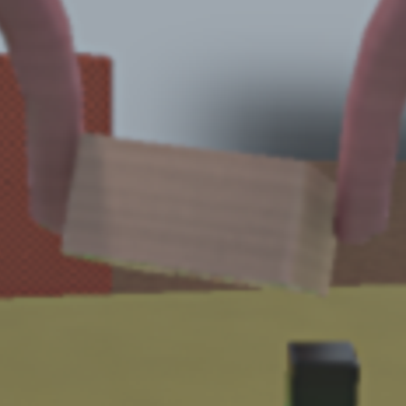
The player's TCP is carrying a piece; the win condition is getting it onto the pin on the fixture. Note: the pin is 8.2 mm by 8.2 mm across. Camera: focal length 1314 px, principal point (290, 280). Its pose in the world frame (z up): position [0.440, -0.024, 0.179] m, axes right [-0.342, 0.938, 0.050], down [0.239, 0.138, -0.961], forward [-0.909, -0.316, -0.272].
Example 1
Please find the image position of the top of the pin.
(323, 350)
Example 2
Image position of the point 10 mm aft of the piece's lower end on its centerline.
(214, 197)
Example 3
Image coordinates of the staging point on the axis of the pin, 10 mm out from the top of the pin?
(328, 271)
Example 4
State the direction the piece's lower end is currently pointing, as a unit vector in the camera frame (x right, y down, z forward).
[-0.15, 0.99, -0.03]
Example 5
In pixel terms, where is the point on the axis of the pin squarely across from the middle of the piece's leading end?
(326, 294)
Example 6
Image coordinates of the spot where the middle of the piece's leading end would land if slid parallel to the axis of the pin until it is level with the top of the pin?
(200, 332)
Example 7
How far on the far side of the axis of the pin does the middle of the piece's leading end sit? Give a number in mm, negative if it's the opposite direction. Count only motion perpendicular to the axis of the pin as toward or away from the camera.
5
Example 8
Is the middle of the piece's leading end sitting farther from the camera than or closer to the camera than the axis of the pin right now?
Farther
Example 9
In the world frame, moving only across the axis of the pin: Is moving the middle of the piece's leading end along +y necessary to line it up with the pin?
Yes
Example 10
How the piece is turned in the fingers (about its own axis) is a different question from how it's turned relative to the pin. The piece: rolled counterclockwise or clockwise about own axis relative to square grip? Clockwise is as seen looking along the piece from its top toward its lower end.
Clockwise
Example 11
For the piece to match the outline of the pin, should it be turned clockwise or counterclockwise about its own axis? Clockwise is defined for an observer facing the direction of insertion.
Counterclockwise
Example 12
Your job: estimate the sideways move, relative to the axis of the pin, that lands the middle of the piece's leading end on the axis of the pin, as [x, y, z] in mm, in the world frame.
[-0.6, 16.1, 0.0]
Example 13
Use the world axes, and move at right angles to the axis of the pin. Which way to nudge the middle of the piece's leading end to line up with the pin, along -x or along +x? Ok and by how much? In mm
1 mm -x
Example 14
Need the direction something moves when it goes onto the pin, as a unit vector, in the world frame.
[0.00, 0.00, -1.00]
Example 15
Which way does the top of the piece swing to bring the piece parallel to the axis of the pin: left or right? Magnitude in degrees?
6° left
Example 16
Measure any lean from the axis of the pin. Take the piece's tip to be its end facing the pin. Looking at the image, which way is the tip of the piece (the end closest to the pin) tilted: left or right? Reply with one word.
left
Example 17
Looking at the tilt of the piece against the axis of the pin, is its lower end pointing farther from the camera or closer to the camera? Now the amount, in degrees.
17° closer
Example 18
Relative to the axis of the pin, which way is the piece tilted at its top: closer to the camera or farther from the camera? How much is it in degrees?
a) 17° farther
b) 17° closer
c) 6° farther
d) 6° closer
a
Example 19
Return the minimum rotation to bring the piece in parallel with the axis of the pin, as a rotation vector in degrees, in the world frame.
[0, 18, 0]
